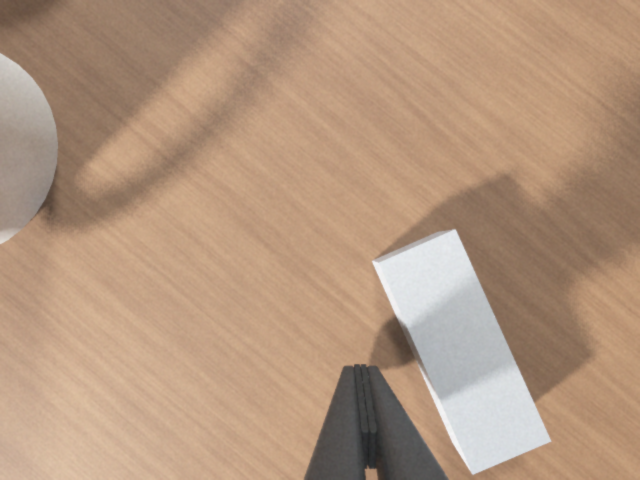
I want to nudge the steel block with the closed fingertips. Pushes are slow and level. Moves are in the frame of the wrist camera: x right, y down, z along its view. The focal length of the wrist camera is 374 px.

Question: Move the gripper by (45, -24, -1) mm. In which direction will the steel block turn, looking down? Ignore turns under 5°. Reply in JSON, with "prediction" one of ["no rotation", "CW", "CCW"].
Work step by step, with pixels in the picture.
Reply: The push goes from (359, 379) to (493, 310).
In the picture, it goes mostly right.
The center of mass is at (453, 343).
The push's line passes above the center of mass.
Pushing right, above the center of mass, turns it clockwise.
Answer: {"prediction": "CW"}

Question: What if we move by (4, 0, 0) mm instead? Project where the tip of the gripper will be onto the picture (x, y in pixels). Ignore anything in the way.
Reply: (371, 379)
